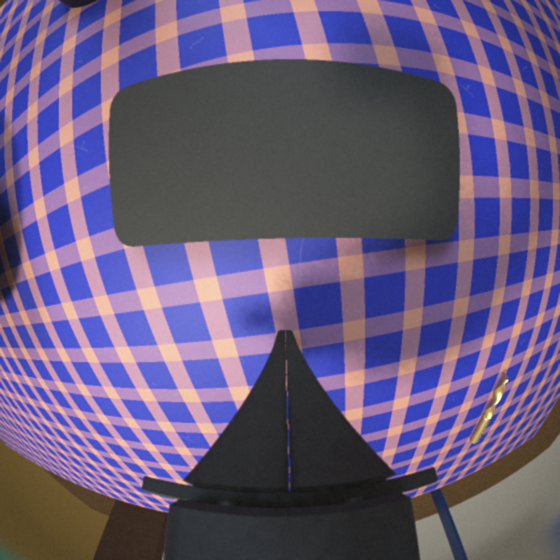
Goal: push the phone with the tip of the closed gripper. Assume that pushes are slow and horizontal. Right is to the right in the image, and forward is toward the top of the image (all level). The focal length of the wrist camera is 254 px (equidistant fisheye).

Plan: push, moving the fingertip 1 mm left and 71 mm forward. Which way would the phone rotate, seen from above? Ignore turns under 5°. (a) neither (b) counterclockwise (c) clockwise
a

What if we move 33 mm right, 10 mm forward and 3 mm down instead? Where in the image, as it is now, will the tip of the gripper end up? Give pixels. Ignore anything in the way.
(353, 310)

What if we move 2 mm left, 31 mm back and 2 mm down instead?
(280, 378)

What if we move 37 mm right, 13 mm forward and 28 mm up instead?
(384, 340)

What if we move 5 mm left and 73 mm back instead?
(276, 426)
